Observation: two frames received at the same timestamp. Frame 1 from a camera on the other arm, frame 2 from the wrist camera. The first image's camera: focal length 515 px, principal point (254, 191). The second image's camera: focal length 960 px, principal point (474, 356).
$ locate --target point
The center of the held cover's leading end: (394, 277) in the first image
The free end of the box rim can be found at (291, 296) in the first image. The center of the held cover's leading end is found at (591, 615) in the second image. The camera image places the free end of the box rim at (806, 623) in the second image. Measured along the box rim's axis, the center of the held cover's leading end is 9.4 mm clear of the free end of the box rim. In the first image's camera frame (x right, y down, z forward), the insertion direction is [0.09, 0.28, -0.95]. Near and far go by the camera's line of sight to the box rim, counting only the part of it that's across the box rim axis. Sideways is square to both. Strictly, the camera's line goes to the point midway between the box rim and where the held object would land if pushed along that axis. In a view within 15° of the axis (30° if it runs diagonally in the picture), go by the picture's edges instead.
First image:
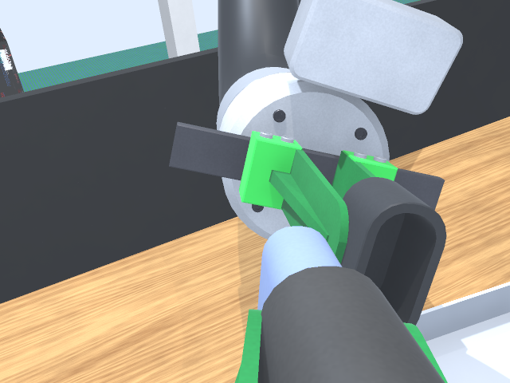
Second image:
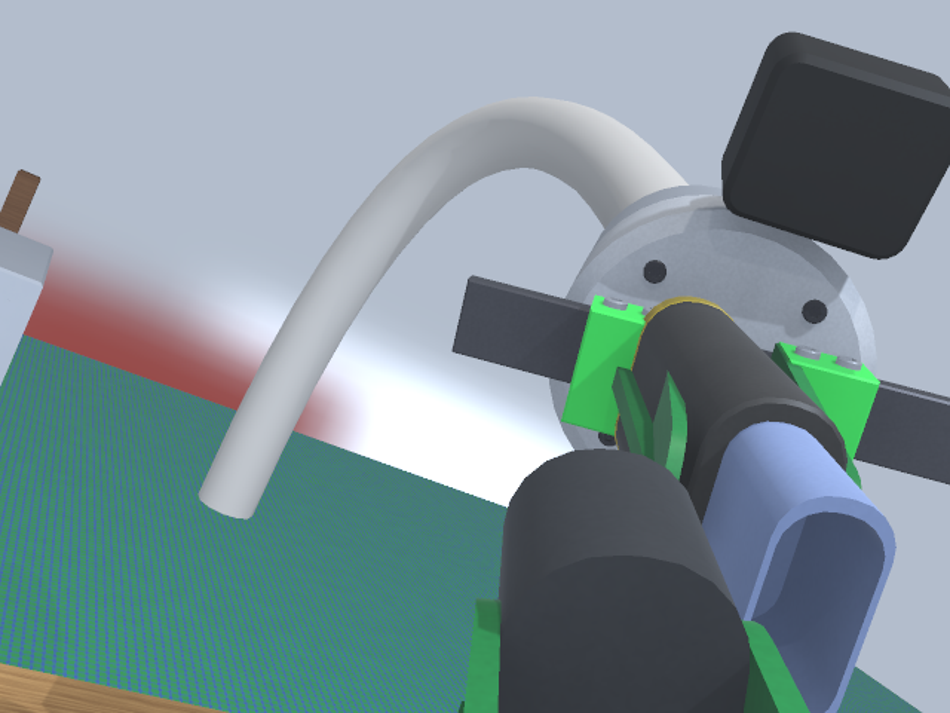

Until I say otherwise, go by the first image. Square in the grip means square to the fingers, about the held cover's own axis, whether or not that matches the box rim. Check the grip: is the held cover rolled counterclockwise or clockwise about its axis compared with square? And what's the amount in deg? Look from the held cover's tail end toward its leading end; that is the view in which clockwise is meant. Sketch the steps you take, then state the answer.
Across its leading end, its midline runs from (371, 345) to (418, 203)
Square in the fingers, that would run from (372, 345) to (417, 203)
So it's rolled about 1° counterclockwise
Answer: counterclockwise, 1°
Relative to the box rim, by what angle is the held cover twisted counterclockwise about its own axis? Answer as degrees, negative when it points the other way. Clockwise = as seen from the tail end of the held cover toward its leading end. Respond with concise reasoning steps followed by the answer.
Across its leading end, its midline runs from (371, 345) to (418, 203)
Matched to the box rim, that would run from (383, 346) to (405, 202)
So it's rolled about 9° counterclockwise
Answer: 9
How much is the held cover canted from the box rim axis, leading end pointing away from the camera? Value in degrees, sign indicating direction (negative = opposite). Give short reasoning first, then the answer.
Leading end at (394, 277)
20 mm back along its center line: (367, 243)
If it were straight, that would be at (367, 243)
The difference has a component of 0.6 px away from the camera
At about 3.46 px/mm, that's 0.6 / 3.46 = 0.2 mm
Its tail end leans asin(0.2 / 20) = 1° that way, so its leading end points toward the camera
Answer: -1
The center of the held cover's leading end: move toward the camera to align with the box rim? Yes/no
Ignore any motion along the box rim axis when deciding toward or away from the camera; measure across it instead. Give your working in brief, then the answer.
The first image: leading end at (394, 277), box rim at (291, 296)
The second image: leading end at (591, 615), box rim at (806, 623)
Let g be the gap along the axis, d the offset away from the first image's camera, and s the offset to the right in the first image
s ≈ 20.7 mm
In the first image it looks -3.2 mm out along the axis: 0.49 g - 0.85 d + 0.17 s = -3.2
In the second image it looks -9.0 mm out along the axis: 0.55 g + 0.19 d - 0.81 s = -9.0
Solving: g = 9.5 mm, d = 13.4 mm
Answer: yes
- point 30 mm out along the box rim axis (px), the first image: (272, 240)
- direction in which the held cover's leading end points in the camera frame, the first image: [0.09, 0.27, -0.96]
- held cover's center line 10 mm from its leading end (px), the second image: (599, 674)
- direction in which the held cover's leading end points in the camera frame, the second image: [0.05, -0.26, 0.96]
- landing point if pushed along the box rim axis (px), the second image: (585, 570)
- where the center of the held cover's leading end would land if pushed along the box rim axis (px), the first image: (410, 297)
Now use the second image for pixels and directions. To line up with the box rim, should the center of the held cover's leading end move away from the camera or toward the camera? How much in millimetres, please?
away, 14.0 mm
